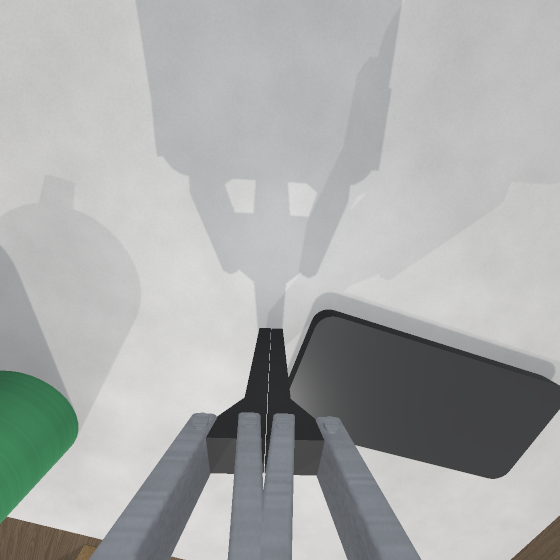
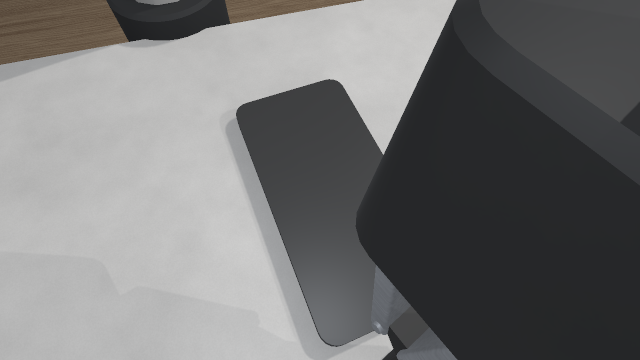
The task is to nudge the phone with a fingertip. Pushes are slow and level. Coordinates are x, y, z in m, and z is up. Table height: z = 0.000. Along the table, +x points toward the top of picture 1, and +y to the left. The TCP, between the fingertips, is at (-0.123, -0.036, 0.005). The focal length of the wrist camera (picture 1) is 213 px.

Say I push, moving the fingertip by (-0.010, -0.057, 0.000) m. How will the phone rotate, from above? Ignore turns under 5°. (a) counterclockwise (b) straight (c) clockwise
c

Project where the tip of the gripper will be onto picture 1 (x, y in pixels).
(370, 356)

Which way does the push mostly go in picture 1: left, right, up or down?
right

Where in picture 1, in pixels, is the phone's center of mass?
(418, 401)
